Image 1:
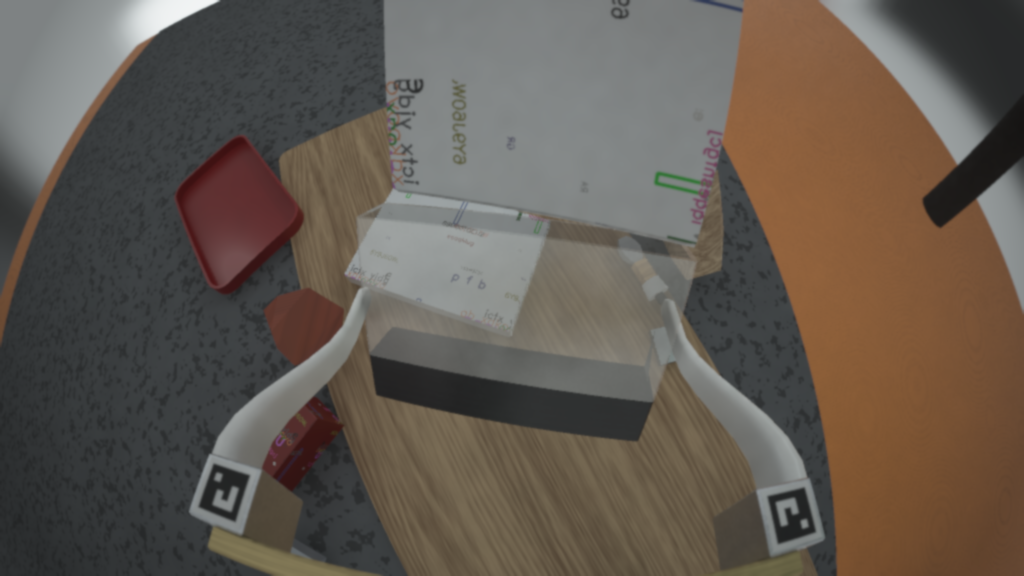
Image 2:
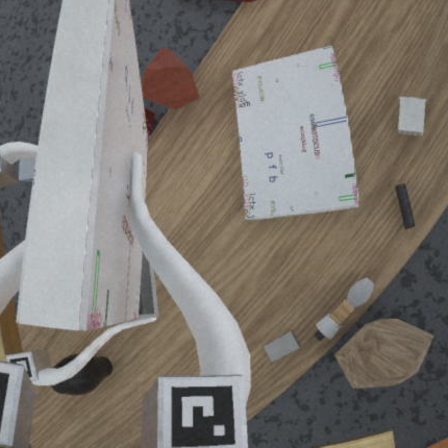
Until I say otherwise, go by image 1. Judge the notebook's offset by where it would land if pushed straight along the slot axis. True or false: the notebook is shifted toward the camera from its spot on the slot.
False
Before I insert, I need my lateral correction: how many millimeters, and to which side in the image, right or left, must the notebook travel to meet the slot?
3 mm, left
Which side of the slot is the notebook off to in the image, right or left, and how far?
Right, 3 mm
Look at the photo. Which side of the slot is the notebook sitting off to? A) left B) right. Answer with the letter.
B
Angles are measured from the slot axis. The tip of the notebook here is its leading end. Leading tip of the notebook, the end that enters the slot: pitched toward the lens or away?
Away
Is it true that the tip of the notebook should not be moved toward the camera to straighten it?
No
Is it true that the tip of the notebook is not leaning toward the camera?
Yes
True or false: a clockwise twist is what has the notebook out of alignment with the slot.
True
